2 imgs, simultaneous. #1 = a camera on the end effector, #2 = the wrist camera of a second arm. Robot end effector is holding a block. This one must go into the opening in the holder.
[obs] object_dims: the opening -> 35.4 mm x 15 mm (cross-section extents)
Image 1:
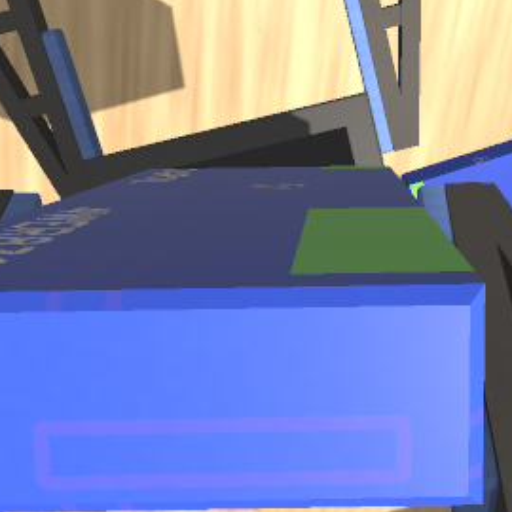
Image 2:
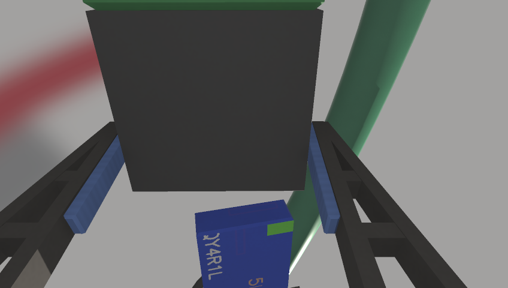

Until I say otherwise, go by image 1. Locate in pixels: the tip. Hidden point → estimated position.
[270, 207]

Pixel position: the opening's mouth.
[243, 202]

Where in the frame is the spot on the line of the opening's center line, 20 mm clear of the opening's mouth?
[227, 219]

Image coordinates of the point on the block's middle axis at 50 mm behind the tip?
[221, 281]

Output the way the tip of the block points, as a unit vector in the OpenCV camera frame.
[-0.01, -0.18, 0.98]

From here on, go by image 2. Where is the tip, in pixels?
[243, 214]

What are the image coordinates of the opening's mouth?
[222, 166]

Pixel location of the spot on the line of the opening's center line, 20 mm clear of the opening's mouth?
[226, 218]

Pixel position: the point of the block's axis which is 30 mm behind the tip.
[245, 275]

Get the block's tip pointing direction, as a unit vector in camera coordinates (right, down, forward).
[0.00, -0.87, -0.49]

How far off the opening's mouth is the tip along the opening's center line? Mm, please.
18.5 mm

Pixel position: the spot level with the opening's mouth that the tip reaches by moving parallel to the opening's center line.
[242, 167]

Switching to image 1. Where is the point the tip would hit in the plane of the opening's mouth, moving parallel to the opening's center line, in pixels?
[280, 193]

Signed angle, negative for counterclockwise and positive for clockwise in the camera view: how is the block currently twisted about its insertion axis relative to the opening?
12.5°

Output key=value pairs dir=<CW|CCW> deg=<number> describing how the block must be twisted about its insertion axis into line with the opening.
dir=CCW deg=12.5

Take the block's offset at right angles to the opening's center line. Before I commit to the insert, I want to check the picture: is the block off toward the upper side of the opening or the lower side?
It's off toward the upper side in the picture.

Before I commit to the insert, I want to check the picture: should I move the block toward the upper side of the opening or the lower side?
Move it toward the lower side in the picture.

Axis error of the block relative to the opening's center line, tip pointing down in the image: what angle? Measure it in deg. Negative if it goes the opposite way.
0.0

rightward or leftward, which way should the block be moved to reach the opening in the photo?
leftward

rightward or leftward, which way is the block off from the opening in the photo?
rightward
